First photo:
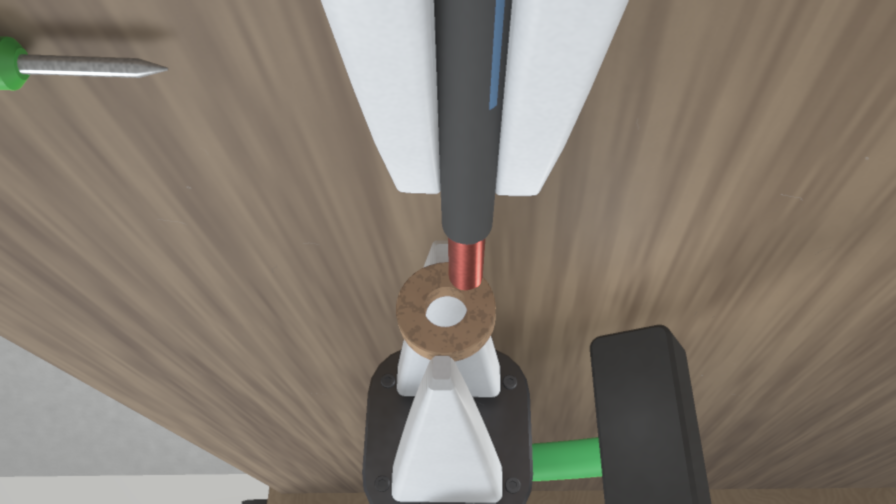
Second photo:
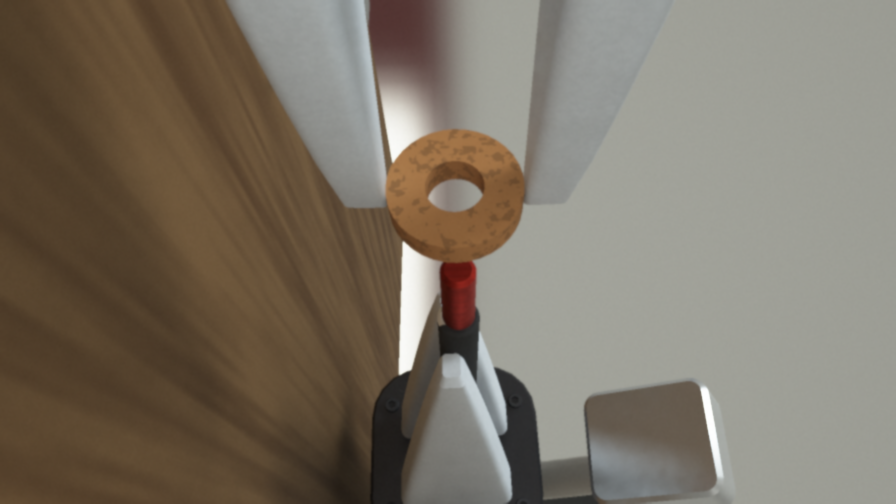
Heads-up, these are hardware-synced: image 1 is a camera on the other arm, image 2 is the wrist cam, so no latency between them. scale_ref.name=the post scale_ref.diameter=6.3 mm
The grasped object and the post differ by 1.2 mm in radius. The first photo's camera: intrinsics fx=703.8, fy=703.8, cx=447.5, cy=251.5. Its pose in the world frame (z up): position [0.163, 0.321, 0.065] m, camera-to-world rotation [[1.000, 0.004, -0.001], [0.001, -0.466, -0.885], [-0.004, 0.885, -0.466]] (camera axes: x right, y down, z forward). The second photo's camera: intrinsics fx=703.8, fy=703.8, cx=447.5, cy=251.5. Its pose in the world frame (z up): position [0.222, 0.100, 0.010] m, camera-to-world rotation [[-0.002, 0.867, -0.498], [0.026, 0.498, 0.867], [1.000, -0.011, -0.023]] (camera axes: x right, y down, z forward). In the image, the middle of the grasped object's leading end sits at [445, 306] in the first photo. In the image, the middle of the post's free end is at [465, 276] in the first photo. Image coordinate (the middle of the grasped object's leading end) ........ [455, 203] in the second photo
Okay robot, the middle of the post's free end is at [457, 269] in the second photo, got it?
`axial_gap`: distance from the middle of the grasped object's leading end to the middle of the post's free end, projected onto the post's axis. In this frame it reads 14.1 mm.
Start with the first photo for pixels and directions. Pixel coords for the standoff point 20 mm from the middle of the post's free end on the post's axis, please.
[464, 318]
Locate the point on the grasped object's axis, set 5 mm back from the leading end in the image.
[446, 315]
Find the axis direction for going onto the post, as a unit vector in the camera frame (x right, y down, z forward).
[-0.01, -0.47, -0.88]
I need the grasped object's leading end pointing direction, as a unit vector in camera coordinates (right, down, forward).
[-0.05, -0.45, -0.89]
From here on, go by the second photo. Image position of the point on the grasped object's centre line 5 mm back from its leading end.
[454, 185]
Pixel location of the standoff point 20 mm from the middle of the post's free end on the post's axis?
[457, 204]
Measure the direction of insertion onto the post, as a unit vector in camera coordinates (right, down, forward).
[0.02, 0.49, 0.87]
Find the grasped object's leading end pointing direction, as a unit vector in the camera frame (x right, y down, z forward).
[0.04, 0.45, 0.89]
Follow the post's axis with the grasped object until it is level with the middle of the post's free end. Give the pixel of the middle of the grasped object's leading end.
[456, 249]
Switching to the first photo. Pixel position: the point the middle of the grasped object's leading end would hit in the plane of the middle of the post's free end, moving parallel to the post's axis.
[444, 275]
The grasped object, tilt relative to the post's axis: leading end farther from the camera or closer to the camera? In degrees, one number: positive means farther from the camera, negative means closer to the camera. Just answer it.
-1
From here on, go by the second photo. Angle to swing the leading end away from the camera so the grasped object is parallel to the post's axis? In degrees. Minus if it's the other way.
-2
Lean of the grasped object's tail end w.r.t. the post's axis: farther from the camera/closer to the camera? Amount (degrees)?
Closer, 2°
